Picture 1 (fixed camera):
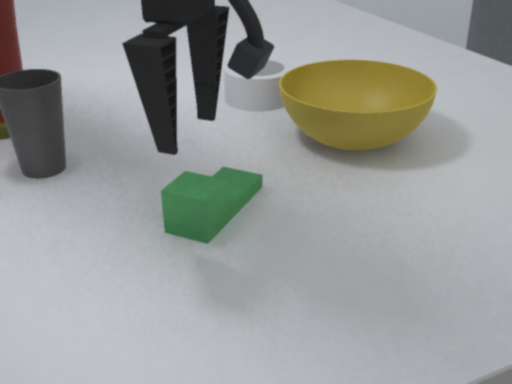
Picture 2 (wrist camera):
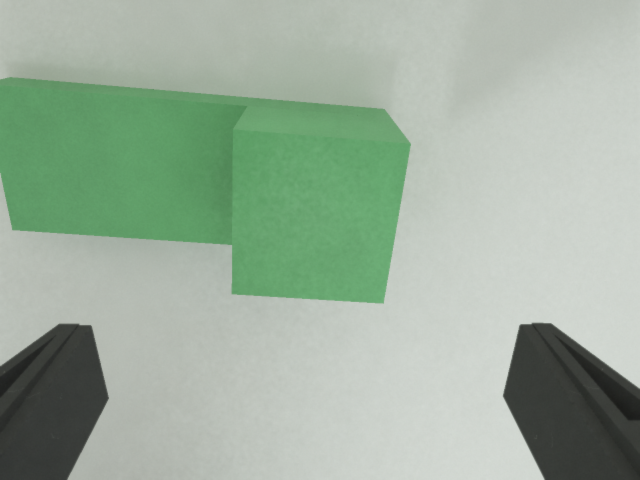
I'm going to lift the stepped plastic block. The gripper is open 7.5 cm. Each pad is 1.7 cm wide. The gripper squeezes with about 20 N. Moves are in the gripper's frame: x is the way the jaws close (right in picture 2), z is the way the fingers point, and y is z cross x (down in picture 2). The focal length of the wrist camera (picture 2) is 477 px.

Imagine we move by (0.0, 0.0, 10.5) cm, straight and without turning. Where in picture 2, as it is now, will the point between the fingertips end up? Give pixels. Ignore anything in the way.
(308, 179)

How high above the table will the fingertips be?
-0.5 cm

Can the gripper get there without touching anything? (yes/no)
no

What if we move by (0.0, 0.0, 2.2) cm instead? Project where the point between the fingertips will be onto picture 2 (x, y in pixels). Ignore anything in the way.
(307, 296)
